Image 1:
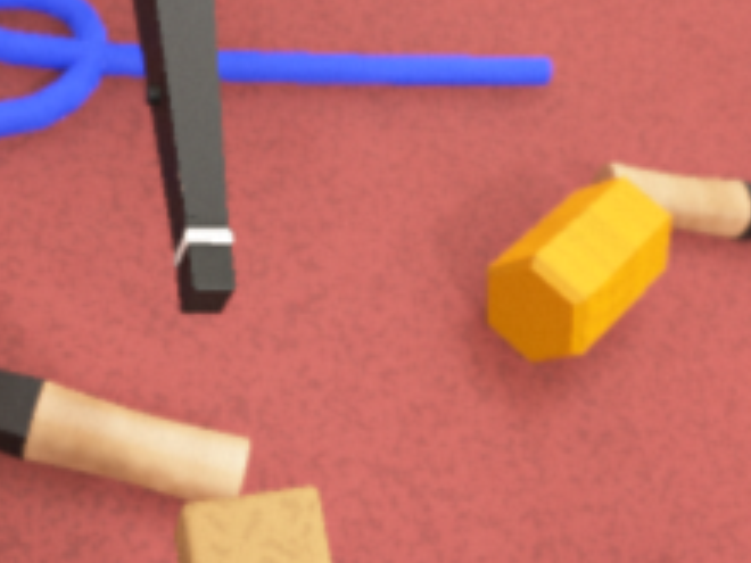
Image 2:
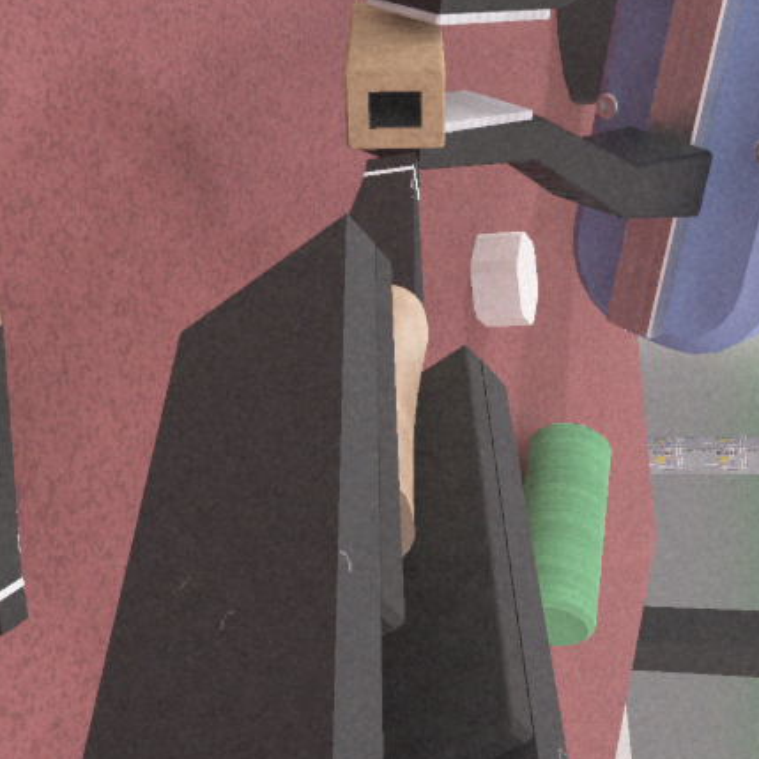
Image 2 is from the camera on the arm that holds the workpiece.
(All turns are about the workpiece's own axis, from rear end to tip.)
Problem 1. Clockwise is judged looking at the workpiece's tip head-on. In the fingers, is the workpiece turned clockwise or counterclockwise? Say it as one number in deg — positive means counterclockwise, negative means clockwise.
28.2
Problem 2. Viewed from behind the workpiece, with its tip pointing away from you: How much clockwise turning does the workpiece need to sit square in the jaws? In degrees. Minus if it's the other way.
-28.2
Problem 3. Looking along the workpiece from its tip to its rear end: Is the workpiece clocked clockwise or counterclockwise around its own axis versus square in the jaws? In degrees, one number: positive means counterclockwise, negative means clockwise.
28.2
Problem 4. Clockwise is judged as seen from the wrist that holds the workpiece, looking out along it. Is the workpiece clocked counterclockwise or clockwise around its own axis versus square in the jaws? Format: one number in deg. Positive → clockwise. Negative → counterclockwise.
28.2
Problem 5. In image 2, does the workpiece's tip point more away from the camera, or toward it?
Away
